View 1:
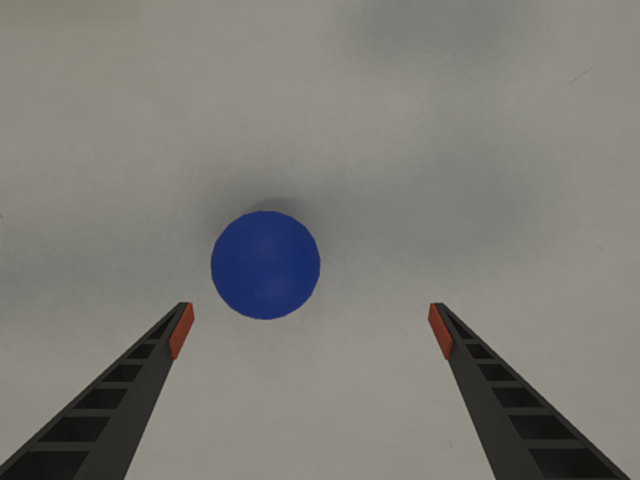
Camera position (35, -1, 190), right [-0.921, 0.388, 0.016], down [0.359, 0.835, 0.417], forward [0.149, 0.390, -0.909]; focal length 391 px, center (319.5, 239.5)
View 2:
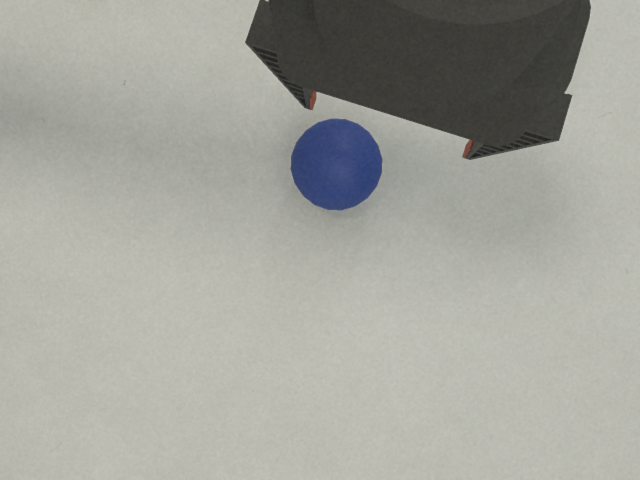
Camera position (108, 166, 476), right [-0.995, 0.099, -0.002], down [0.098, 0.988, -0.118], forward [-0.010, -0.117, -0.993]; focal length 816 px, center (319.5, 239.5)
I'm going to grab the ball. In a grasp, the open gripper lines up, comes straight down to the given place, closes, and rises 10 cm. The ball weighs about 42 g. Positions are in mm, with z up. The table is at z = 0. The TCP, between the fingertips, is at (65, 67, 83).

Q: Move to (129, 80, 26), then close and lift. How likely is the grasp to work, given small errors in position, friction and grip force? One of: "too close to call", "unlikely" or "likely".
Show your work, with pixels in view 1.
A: Open fingertips: (126, 305) and (282, 305)
Their height above the table: 26 mm
Way in: a finger hits the ball at (280, 316).
Answer: unlikely
